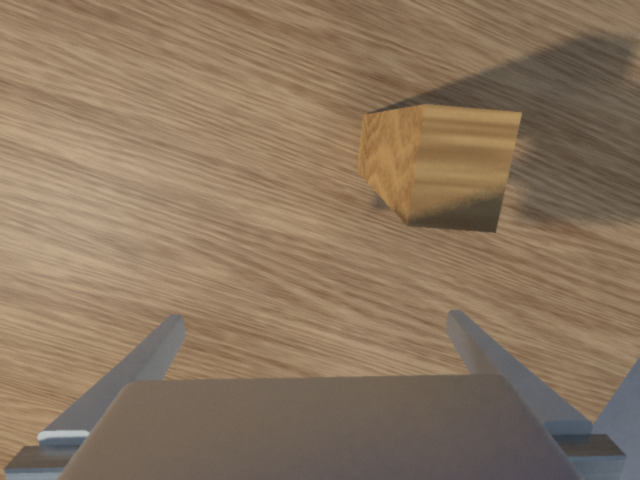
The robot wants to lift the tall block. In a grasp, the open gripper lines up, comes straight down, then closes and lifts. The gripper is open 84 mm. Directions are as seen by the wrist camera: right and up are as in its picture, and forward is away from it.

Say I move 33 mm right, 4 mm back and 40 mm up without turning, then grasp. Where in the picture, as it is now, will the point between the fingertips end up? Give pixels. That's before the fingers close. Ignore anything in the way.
[421, 197]

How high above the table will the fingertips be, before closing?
86 mm

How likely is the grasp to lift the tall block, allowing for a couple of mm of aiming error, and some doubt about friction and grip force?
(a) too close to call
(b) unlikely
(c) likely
c
